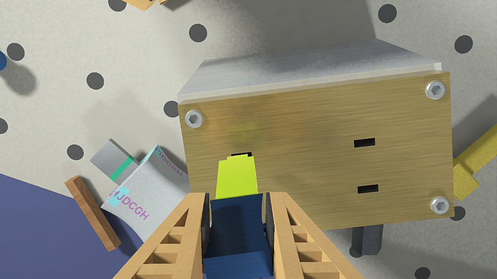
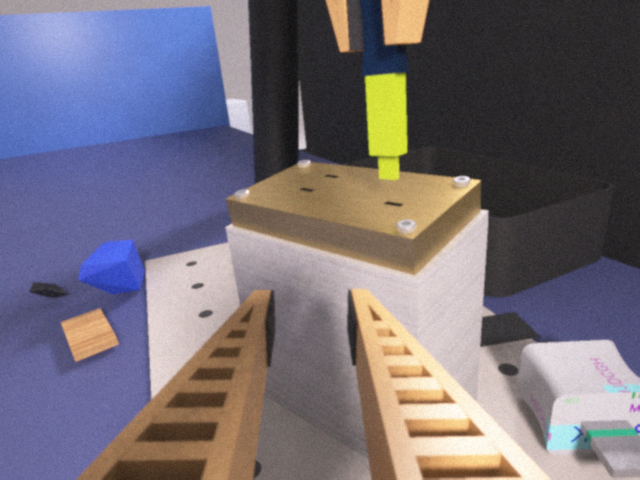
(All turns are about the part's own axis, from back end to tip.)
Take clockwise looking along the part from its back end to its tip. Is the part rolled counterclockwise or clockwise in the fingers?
counterclockwise
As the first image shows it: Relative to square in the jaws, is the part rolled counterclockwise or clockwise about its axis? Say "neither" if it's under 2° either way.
counterclockwise
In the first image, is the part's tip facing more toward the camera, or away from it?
away
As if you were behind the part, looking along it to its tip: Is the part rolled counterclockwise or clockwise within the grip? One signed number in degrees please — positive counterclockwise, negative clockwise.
8
